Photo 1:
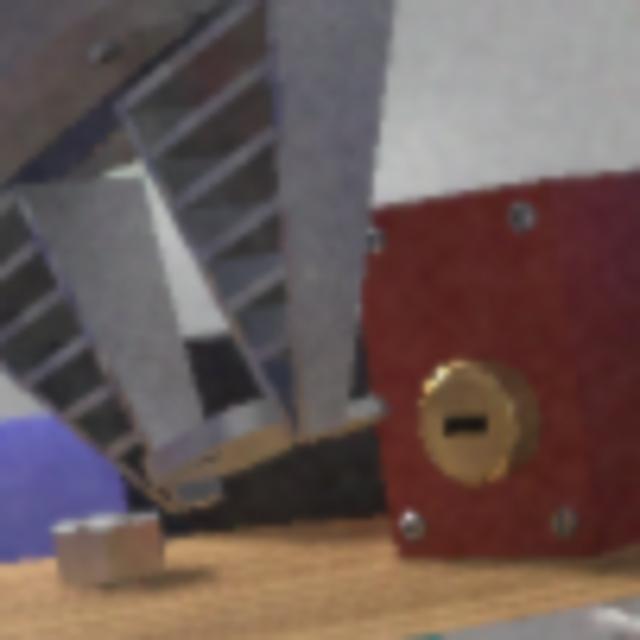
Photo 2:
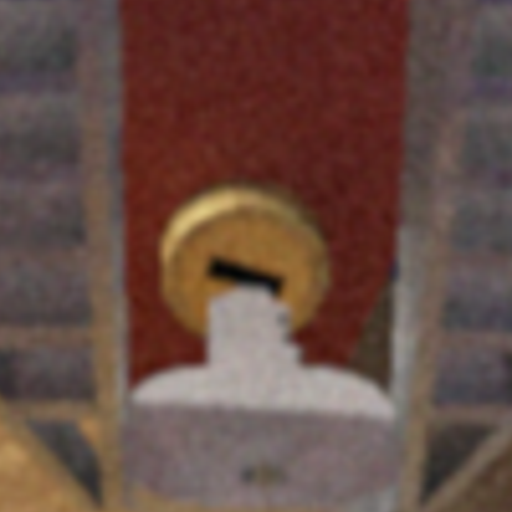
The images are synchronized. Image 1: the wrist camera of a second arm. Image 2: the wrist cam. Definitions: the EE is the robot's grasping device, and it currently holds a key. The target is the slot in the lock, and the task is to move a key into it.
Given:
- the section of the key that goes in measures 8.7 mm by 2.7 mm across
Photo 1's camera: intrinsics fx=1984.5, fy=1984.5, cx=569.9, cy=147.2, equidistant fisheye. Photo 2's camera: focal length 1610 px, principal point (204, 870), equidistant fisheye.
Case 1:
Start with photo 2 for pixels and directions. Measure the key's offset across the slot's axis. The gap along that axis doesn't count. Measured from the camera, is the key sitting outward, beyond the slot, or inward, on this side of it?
Inward
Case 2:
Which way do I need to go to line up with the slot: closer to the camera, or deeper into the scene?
Deeper into the scene.
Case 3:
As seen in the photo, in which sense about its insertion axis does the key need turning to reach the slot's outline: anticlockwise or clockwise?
clockwise
